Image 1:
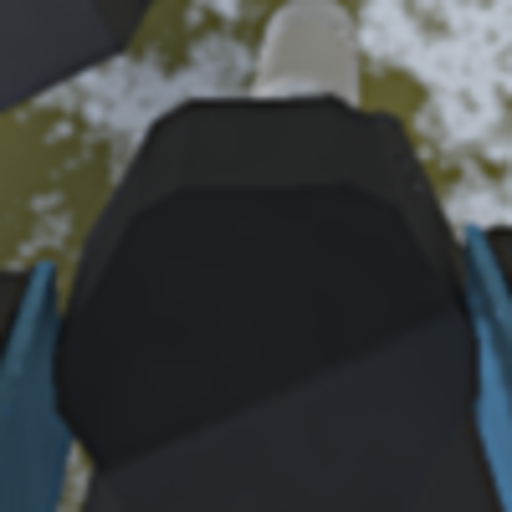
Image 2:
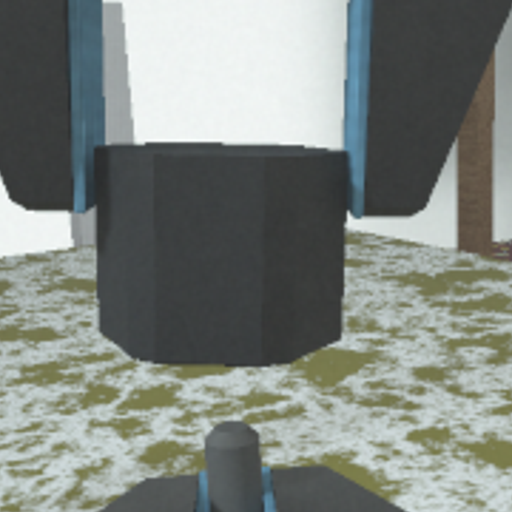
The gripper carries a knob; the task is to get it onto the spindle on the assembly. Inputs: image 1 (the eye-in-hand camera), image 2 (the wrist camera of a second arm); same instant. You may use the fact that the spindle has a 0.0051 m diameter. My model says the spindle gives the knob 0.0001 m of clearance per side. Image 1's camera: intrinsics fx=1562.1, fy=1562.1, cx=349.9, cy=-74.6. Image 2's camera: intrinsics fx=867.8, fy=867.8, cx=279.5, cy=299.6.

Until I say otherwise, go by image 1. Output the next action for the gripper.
Swing the knob's tail end 4 degrees left, pivoting on its leading end. Shift the knob 0.13 cm right and 0.35 cm farther from the camera. Then push it straight on.
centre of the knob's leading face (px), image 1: [264, 253]
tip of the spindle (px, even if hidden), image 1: [283, 260]
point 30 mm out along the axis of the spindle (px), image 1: [253, 489]
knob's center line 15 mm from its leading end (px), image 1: [268, 357]
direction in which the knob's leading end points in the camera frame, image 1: [-0.07, -0.17, 0.98]
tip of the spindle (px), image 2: [231, 426]
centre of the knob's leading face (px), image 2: [221, 334]
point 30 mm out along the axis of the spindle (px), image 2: [207, 91]
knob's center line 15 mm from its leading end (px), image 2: [222, 173]
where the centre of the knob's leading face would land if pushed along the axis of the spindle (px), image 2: [226, 413]
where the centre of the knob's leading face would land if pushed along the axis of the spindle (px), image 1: [271, 210]
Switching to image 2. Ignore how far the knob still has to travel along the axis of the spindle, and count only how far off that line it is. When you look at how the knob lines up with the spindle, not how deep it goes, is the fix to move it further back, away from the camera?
No
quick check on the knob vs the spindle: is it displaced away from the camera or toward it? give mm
away from the camera, 3.7 mm
